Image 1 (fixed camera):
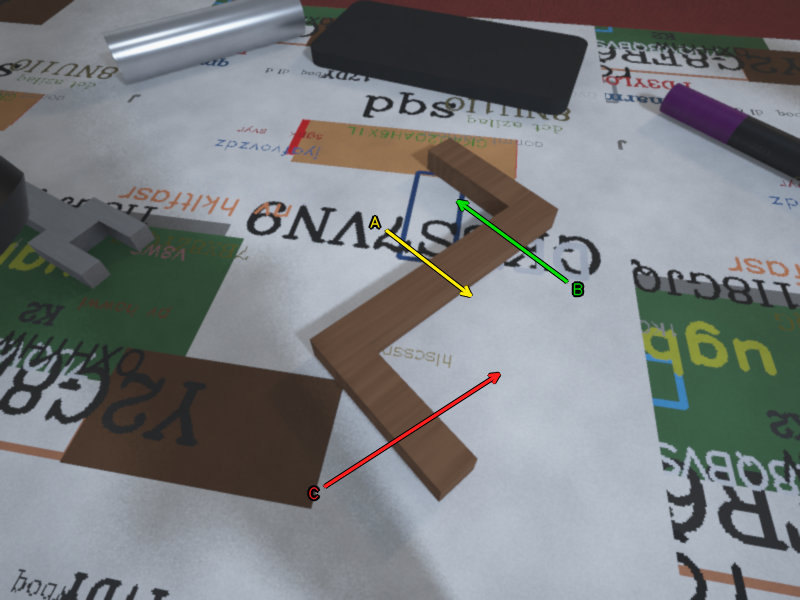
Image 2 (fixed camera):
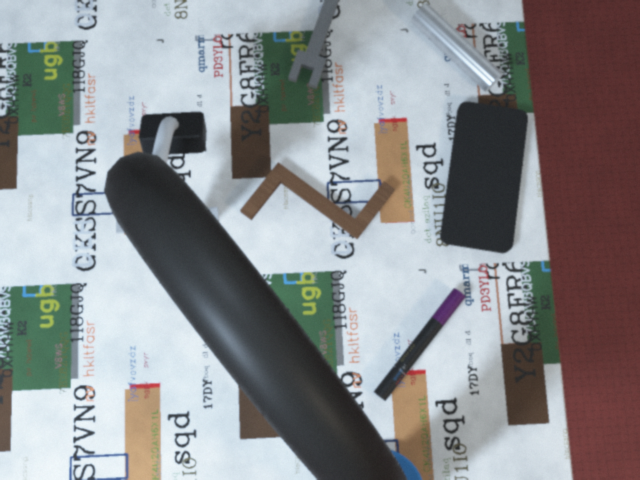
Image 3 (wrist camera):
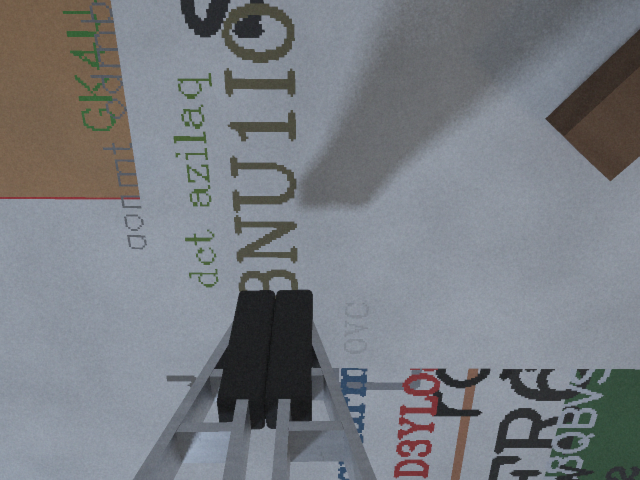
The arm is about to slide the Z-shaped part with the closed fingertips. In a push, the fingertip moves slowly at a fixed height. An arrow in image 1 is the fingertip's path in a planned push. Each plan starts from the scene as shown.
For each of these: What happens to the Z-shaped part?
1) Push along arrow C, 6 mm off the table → It slides, and turns counterclockwise by about 20° (seen from above).
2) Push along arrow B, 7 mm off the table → It slides, and turns counterclockwise by about 25° (seen from above).
